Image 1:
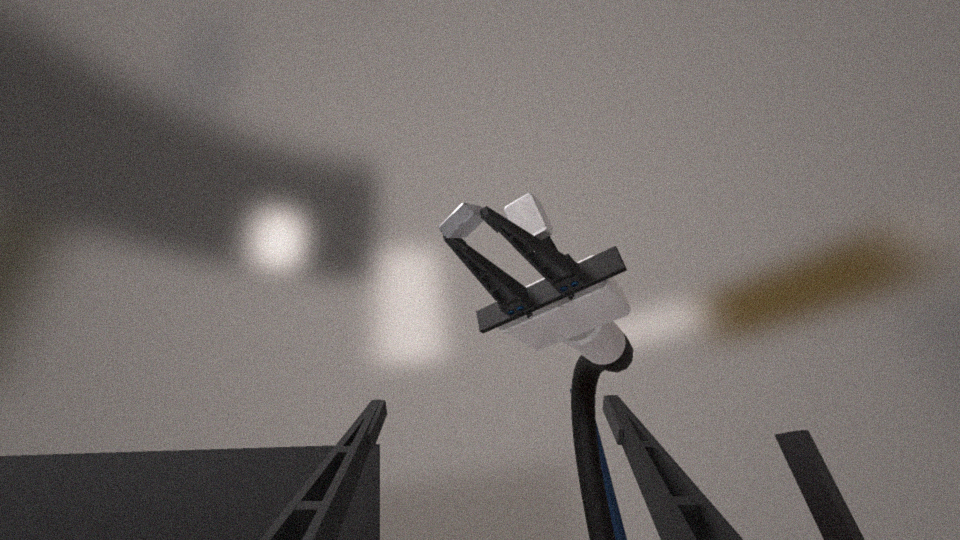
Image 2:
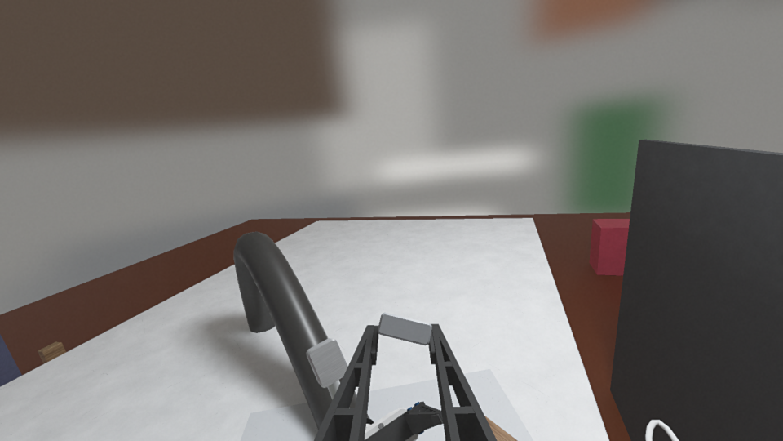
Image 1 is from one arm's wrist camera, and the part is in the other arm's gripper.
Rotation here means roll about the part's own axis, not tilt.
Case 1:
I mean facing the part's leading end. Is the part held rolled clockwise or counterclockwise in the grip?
Counterclockwise
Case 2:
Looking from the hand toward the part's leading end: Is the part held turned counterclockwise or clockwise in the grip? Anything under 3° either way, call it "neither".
Clockwise
